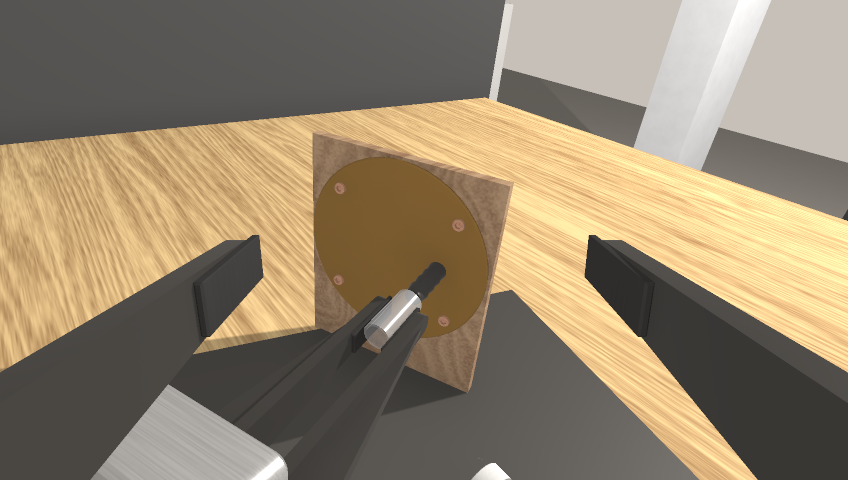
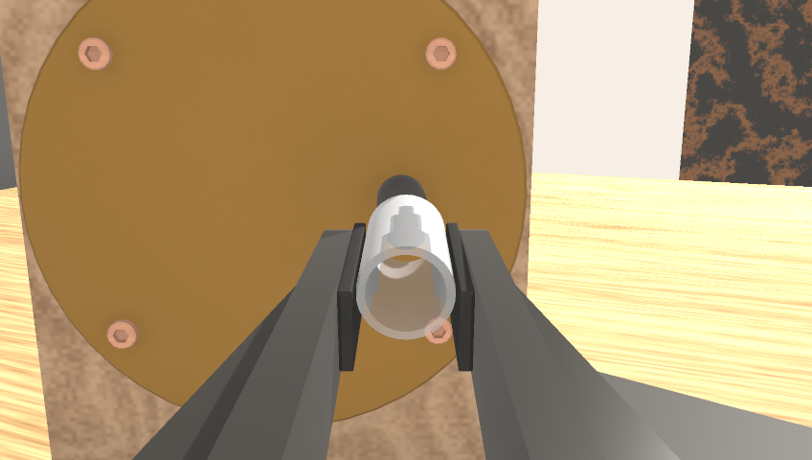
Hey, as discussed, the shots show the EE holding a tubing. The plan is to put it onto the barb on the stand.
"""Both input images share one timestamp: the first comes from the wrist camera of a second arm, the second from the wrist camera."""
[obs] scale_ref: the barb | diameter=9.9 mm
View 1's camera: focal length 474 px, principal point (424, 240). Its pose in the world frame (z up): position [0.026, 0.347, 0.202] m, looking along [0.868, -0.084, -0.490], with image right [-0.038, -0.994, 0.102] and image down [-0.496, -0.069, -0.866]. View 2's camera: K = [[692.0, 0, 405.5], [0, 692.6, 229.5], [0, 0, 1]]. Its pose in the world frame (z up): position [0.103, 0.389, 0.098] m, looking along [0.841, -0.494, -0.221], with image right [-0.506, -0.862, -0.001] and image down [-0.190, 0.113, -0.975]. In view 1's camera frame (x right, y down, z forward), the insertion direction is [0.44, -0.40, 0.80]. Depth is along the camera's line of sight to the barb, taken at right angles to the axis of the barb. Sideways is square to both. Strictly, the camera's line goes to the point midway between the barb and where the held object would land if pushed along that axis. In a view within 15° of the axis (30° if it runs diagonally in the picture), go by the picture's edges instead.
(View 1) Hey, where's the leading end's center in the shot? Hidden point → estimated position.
(409, 300)

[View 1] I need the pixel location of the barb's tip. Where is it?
(412, 297)

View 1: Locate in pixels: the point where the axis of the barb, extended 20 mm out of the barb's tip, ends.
(390, 321)

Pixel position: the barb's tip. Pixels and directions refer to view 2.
(405, 227)

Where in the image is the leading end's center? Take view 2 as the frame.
(406, 231)

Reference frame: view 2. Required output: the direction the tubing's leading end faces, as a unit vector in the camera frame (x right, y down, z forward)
[0.00, -0.28, 0.96]

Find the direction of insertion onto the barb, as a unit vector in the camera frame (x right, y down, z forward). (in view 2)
[-0.03, -0.22, 0.97]

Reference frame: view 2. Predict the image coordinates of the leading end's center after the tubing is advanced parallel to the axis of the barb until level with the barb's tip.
(405, 228)

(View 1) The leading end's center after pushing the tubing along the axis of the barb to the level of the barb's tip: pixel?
(412, 297)

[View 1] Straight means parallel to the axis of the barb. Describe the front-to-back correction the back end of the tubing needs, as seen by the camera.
Leaning toward the camera

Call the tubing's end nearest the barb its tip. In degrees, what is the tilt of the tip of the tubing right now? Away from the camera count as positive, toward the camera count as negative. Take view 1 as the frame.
-4°

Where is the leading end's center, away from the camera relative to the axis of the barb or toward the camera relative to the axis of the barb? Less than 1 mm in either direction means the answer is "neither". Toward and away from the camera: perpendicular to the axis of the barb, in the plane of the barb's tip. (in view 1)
neither
